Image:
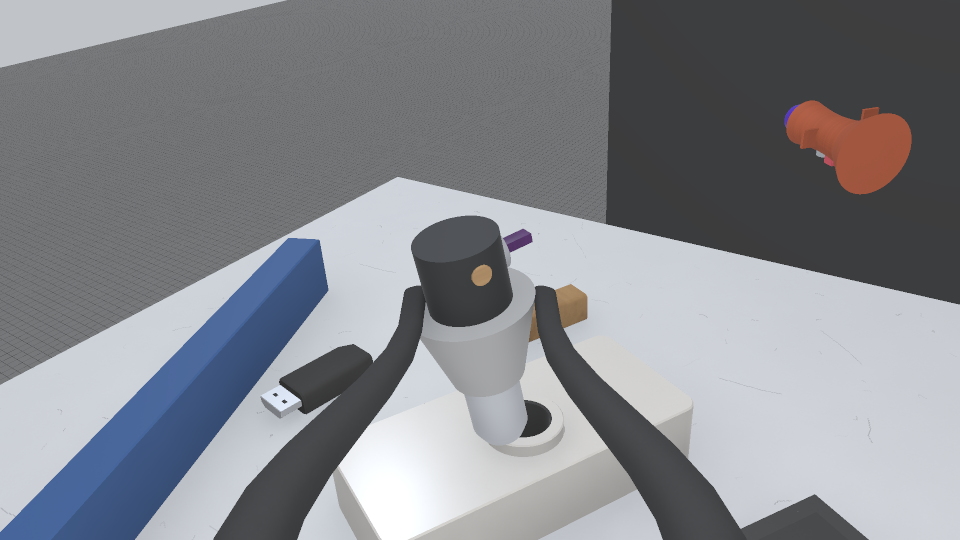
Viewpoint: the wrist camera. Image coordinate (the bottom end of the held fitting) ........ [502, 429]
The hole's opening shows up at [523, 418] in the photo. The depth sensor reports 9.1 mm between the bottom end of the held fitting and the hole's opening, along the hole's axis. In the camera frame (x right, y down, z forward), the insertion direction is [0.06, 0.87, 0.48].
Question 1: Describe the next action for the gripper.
Swing the held fitting's back end 8° right and 3° away from the camera, pivoting on its bottom. Move the held fitting 6 mm right and 15 mm away from the camera. Then push it straight in.
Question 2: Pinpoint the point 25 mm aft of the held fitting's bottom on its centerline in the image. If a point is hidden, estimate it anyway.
[485, 361]
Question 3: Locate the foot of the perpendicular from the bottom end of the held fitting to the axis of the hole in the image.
[522, 394]
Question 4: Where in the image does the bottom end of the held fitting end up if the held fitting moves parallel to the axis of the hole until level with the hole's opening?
[503, 454]
